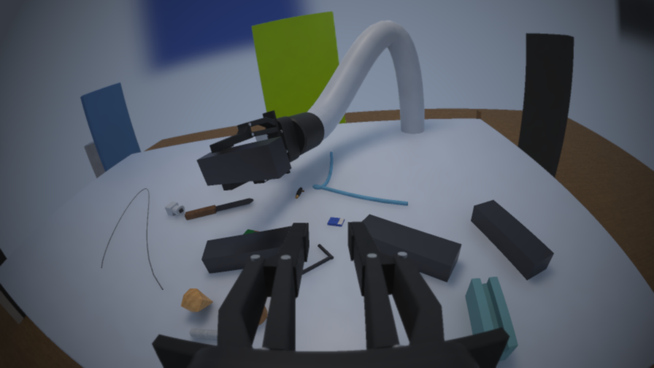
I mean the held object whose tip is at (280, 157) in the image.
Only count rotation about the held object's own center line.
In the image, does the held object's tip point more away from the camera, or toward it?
toward
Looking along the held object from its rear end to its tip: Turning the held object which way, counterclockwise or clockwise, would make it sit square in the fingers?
counterclockwise
